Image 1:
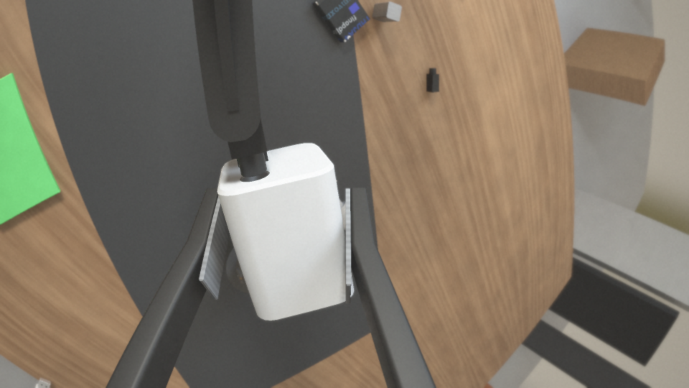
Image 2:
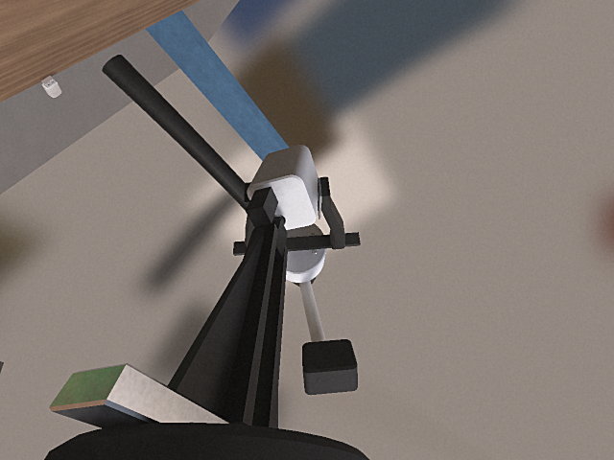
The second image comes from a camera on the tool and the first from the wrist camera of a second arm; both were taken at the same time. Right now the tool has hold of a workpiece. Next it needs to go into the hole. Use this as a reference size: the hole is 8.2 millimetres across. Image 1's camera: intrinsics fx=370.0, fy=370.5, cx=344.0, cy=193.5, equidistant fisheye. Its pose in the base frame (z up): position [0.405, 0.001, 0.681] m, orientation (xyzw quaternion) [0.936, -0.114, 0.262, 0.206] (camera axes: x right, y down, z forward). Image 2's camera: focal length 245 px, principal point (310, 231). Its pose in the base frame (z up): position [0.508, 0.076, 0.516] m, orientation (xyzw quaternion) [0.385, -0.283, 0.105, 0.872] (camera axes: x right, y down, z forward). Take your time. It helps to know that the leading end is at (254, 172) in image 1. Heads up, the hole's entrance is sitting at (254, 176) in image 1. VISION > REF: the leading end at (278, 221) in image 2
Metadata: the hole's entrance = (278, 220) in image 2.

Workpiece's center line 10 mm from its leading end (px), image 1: (246, 139)
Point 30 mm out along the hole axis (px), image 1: (232, 73)
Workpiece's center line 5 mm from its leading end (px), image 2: (277, 226)
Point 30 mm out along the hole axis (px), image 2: (268, 254)
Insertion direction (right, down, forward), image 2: [0.07, -0.64, 0.77]
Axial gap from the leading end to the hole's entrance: 1.1 mm
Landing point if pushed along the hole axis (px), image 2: (278, 220)
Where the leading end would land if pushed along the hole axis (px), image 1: (255, 175)
